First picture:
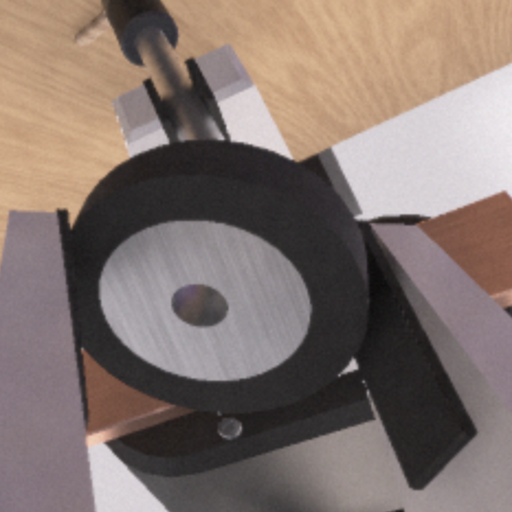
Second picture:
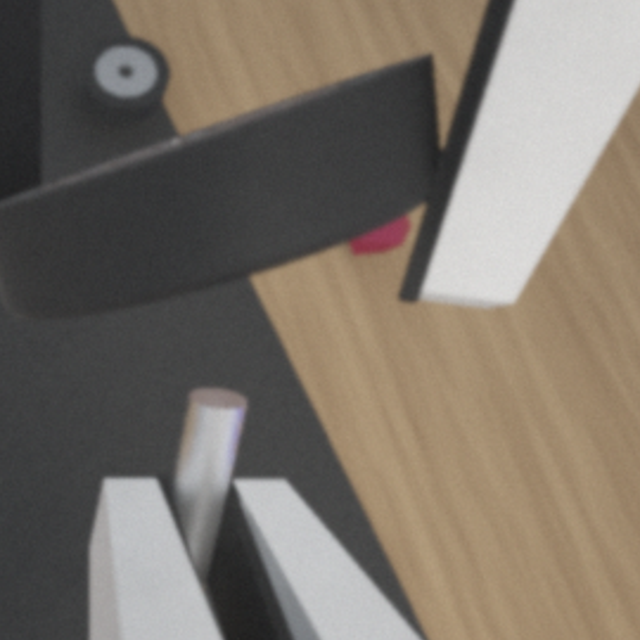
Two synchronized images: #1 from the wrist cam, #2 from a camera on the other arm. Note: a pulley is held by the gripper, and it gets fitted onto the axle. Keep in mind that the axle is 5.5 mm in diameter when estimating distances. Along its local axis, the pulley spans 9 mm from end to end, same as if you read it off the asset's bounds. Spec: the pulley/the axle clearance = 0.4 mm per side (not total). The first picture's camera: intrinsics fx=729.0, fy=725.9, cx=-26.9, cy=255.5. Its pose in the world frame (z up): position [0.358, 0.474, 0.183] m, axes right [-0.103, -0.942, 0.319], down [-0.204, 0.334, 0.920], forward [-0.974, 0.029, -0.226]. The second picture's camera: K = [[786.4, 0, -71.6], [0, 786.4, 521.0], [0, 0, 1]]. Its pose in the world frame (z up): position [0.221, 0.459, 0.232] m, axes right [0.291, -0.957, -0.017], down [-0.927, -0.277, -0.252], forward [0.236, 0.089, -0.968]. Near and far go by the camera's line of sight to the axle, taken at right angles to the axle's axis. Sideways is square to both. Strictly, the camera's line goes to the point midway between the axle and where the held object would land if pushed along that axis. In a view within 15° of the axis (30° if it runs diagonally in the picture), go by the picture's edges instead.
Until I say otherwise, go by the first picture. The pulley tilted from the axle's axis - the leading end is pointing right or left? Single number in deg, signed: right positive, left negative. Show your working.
Leading end at (209, 261)
10 mm back along its center line: (198, 310)
If it were straight, that would be at (230, 312)
The difference has a component of 28.7 px left
At about 8.97 px/mm, that's 28.7 / 8.97 = 3.2 mm
Its back end leans asin(3.2 / 10) = 19° that way, so its leading end points right
Final answer: 19
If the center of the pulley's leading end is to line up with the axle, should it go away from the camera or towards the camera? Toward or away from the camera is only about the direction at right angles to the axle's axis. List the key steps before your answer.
The first picture: leading end at (209, 261), axle at (211, 158)
The second picture: leading end at (202, 252), axle at (217, 398)
Let g be the gap along the axis, d the offset away from the first picture's camera, and s the offset to the right in the first picture
s ≈ -5.6 mm
In the first picture it looks 11.5 mm out along the axis: 0.54 g + 0.84 d + 0.04 s = 11.5
In the second picture it looks 12.0 mm out along the axis: 0.93 g - 0.33 d + 0.13 s = 12.0
Solving: g = 15.2 mm, d = 4.2 mm
Final answer: Towards
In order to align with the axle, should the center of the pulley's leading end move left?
No
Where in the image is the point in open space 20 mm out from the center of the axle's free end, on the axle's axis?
(253, 241)
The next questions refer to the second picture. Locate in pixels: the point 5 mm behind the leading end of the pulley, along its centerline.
(191, 192)
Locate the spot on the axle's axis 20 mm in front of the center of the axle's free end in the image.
(262, 183)
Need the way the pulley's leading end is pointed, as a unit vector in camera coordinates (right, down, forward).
[0.32, 0.88, 0.35]
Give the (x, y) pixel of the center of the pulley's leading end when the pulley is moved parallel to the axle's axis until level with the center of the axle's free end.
(173, 415)
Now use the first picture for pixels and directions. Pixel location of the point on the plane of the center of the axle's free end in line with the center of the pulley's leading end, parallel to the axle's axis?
(183, 198)
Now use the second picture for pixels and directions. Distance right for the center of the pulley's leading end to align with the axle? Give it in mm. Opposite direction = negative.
3.7
